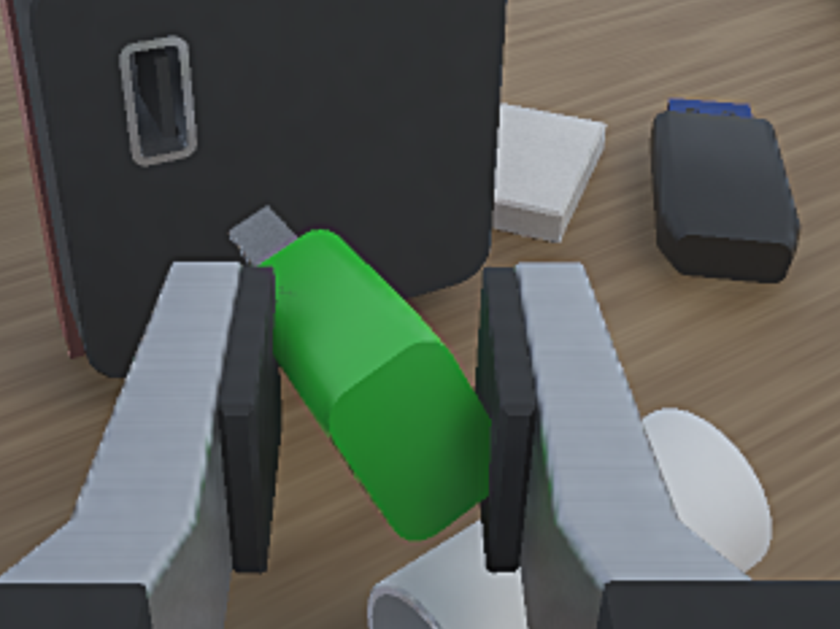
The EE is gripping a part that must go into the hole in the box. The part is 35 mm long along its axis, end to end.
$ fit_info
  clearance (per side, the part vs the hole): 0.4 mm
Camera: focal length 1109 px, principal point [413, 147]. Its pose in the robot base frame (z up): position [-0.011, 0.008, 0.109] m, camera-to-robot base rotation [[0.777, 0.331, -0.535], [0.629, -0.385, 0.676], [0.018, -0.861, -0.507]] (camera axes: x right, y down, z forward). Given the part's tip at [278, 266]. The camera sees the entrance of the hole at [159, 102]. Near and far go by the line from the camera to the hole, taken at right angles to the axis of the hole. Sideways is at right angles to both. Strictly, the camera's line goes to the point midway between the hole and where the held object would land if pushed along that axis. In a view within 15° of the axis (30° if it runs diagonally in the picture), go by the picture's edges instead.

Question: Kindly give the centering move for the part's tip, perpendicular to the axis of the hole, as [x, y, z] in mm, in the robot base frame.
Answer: [-2.0, -4.2, 7.1]
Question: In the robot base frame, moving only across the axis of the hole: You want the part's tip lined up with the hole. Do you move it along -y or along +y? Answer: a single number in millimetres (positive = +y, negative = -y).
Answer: -4
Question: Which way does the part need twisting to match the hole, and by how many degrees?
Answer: Clockwise, 23°
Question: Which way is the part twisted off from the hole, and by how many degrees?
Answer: Counterclockwise, 23°
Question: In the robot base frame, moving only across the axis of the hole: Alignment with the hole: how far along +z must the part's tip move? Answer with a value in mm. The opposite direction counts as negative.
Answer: 7
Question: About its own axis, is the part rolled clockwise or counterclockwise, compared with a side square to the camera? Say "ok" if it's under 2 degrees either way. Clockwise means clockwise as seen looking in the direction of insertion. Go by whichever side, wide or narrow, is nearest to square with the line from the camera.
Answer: clockwise
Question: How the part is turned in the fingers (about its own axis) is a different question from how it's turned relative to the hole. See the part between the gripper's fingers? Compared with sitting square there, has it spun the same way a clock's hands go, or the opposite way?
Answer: It has spun the opposite way to a clock's hands, by 29°.
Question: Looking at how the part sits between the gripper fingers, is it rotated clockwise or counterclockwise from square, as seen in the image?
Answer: Counterclockwise
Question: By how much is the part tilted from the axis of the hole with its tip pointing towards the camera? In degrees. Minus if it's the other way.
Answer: -14
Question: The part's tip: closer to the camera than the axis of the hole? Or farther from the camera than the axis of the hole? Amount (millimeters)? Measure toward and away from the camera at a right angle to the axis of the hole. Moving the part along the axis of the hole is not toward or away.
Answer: farther, 8 mm
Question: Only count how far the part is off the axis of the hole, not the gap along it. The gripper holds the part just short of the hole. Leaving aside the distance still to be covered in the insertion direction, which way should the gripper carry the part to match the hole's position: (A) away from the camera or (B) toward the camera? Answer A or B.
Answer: B
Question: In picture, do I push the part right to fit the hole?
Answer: No
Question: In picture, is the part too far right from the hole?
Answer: Yes
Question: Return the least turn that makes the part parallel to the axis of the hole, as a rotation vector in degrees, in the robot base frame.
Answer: [6, 13, 2]
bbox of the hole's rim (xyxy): [128, 43, 188, 159]
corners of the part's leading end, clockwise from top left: [226, 231], [267, 204], [327, 300], [289, 326]
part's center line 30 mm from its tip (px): [396, 410]
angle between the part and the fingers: 27 degrees
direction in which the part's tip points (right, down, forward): [-0.39, -0.25, 0.89]
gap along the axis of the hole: 24 mm
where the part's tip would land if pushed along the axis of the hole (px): [206, 150]
